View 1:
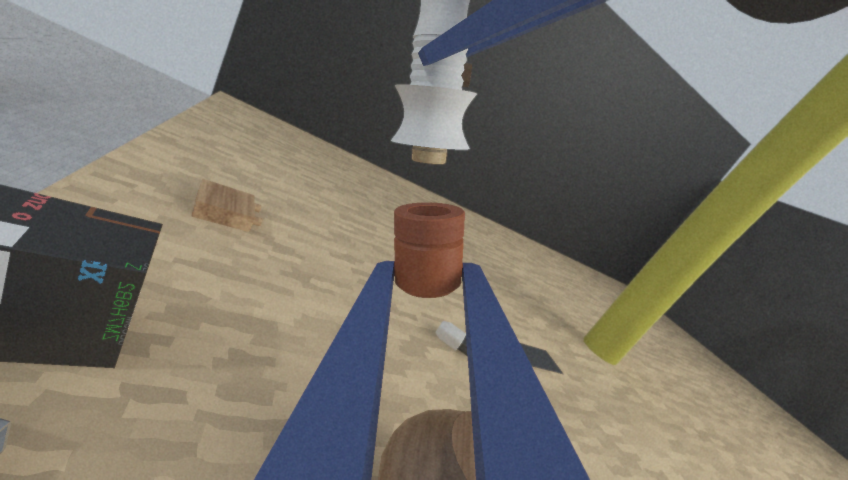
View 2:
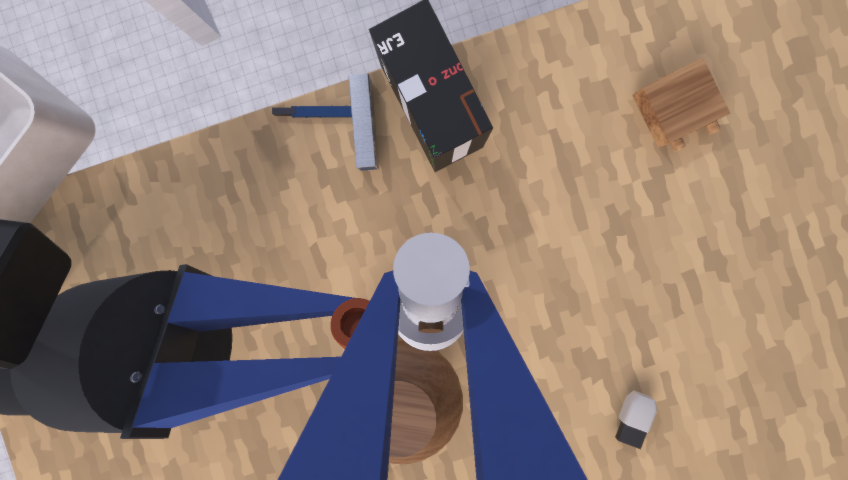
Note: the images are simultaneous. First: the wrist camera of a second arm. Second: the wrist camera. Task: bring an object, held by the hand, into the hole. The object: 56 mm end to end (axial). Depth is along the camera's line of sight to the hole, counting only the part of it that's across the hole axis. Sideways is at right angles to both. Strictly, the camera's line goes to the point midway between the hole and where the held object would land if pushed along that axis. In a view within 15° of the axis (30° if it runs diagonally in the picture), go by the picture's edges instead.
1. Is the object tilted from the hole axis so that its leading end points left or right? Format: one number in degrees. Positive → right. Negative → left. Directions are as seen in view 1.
-4.8
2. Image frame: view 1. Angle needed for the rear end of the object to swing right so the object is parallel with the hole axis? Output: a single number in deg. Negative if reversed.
-4.8
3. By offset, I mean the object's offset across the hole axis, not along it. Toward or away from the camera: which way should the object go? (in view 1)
Toward the camera
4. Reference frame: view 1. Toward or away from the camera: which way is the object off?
Away from the camera
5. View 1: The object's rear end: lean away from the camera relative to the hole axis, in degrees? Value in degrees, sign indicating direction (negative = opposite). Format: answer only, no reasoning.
0.6
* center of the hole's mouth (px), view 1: (429, 210)
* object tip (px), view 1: (428, 161)
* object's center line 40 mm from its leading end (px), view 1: (441, 35)
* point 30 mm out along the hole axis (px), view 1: (431, 99)
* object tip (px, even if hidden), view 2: (429, 314)
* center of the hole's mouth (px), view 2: (355, 322)
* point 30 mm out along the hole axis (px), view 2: (339, 298)
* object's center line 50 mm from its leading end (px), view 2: (431, 274)
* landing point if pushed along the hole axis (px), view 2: (430, 321)
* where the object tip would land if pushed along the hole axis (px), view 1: (428, 189)
